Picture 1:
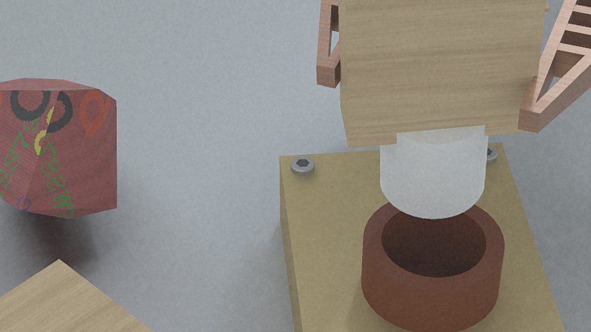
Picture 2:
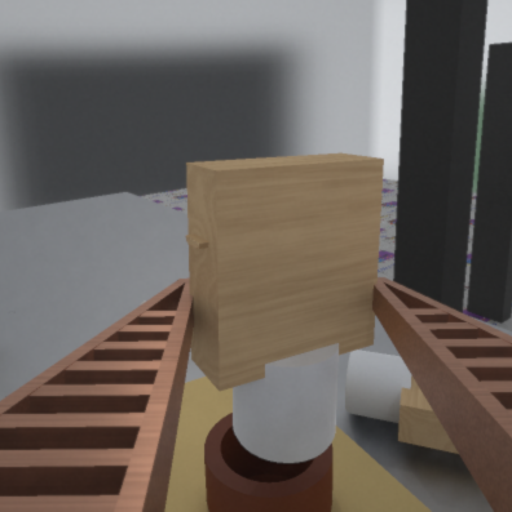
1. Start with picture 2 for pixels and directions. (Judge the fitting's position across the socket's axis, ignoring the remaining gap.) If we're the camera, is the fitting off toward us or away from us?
toward us
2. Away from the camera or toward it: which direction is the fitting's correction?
Away from the camera.
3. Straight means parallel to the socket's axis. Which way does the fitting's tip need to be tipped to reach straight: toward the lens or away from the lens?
Away from the lens, by 2.0°.
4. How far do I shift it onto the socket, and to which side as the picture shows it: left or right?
4 mm to the left
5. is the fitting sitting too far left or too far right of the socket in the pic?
too far right
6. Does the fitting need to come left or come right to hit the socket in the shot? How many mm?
Left, 4 mm
